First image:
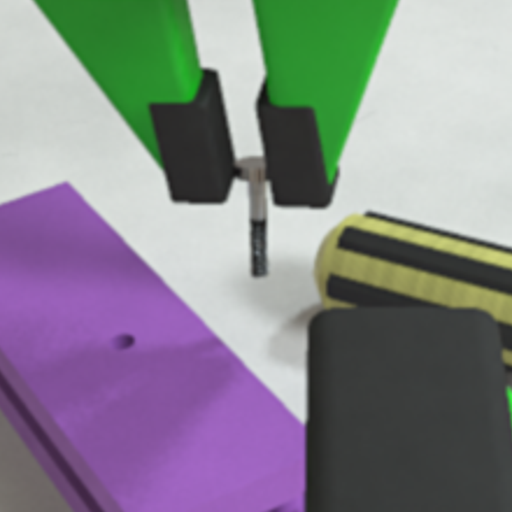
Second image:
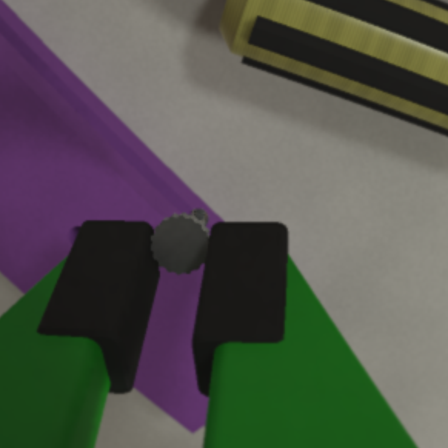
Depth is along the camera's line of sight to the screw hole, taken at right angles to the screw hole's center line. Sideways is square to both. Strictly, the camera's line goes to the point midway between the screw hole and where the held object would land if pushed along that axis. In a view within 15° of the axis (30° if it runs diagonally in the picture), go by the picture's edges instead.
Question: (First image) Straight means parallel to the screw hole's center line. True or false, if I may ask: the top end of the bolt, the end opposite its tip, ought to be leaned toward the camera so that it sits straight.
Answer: True
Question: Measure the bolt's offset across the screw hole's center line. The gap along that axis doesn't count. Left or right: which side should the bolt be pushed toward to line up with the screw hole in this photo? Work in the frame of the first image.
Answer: left
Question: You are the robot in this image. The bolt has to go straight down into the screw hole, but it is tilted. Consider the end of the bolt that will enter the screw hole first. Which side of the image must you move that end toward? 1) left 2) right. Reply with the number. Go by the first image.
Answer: 2
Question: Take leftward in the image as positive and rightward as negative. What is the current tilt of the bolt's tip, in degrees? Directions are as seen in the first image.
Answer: 5°
